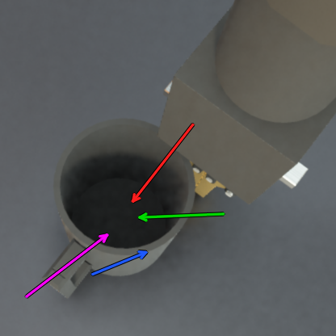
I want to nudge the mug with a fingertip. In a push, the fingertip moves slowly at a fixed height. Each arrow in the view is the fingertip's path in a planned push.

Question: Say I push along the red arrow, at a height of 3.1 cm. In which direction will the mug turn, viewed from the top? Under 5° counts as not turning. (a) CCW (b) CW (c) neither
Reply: c
